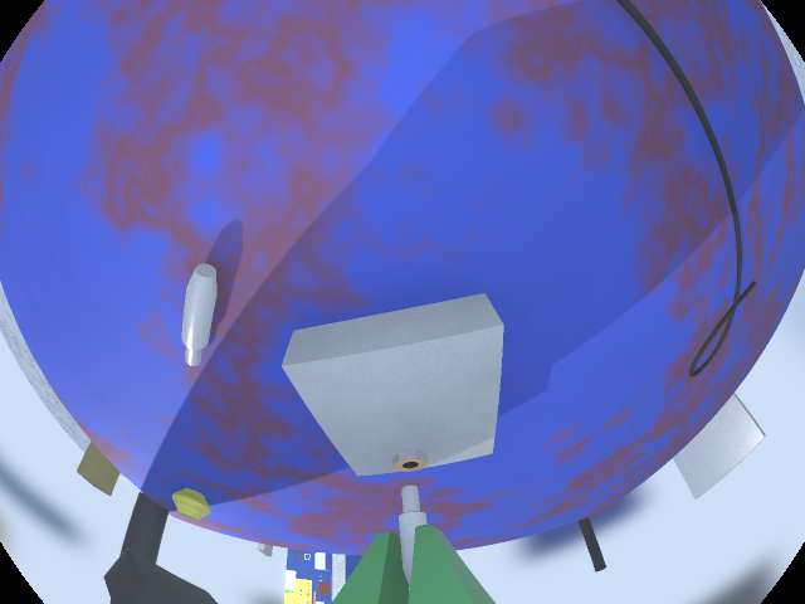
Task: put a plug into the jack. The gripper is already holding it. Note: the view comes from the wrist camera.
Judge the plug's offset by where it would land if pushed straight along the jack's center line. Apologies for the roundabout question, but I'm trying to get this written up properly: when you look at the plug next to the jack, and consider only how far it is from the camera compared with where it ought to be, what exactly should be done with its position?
Move it closer to the camera

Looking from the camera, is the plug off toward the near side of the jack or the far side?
Far side

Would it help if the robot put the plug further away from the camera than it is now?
No

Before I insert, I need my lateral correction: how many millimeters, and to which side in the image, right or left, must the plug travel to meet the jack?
1.2 mm, right

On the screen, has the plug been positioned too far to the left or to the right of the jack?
It has been positioned too far to the left.

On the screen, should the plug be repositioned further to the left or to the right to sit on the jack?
It should be repositioned further to the right.
